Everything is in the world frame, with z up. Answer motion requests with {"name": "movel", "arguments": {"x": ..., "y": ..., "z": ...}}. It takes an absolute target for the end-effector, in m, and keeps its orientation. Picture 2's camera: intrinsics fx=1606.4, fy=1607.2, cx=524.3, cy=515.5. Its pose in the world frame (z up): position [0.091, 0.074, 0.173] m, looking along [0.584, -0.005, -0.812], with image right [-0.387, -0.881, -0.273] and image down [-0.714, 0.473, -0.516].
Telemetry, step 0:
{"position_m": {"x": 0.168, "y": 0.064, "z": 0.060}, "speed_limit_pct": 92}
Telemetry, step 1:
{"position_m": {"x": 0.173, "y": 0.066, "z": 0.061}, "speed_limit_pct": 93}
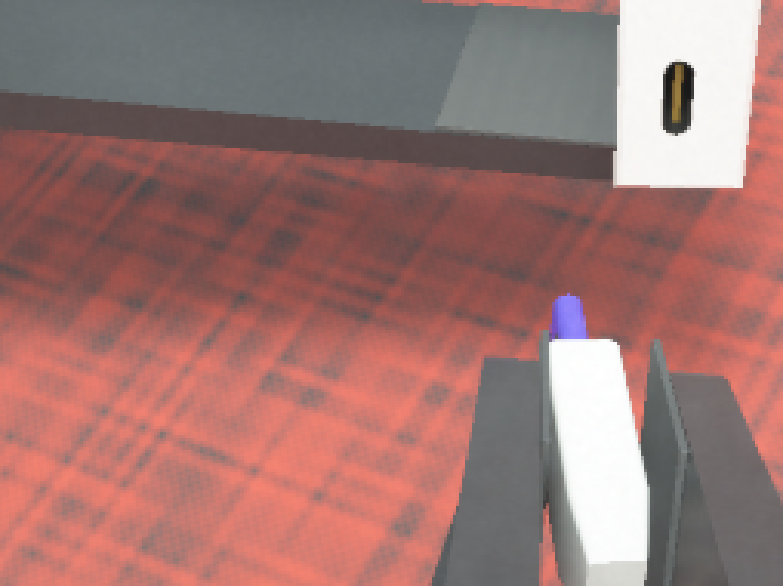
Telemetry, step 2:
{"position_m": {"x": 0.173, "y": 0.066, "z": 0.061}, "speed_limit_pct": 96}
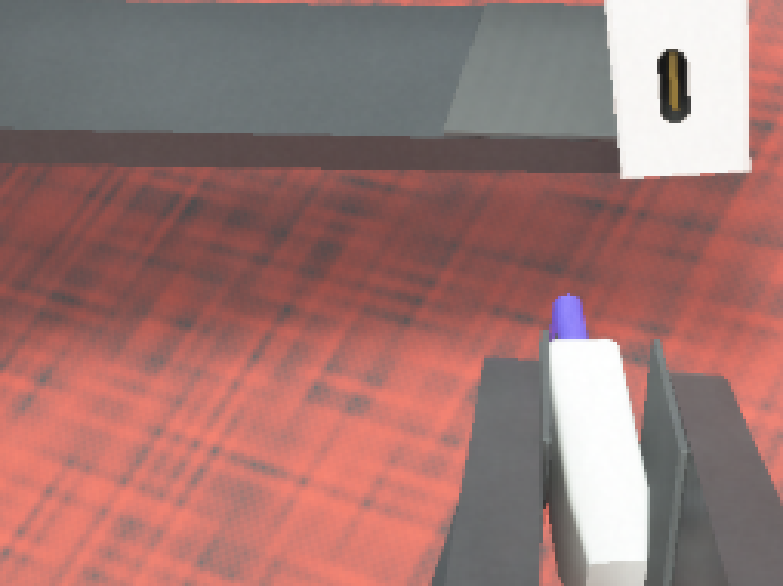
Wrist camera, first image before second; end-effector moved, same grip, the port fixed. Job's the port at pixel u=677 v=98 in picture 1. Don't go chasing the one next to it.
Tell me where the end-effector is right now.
{"x": 0.173, "y": 0.066, "z": 0.061}
